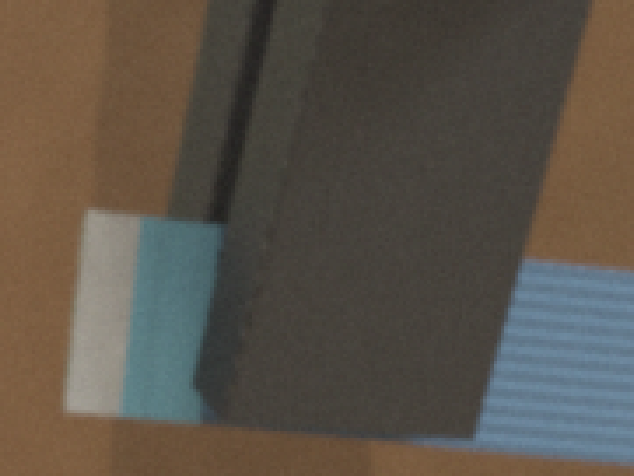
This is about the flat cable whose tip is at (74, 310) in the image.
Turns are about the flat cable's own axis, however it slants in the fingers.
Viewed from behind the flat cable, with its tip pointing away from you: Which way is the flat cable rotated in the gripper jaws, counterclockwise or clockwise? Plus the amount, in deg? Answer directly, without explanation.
19 deg clockwise
